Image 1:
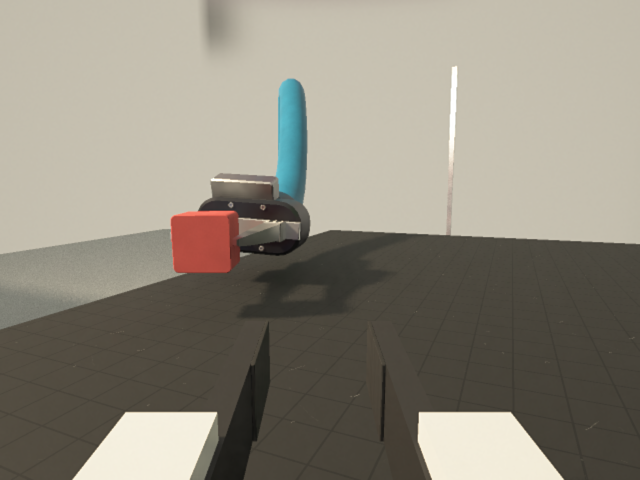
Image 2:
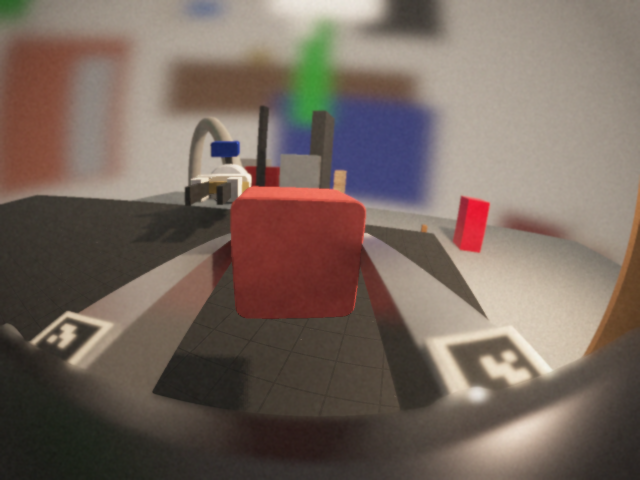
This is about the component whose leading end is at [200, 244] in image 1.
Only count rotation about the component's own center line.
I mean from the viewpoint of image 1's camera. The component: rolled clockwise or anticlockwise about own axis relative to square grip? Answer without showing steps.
Anticlockwise
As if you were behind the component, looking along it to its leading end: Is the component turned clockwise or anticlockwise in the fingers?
Clockwise
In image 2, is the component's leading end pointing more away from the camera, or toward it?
Away
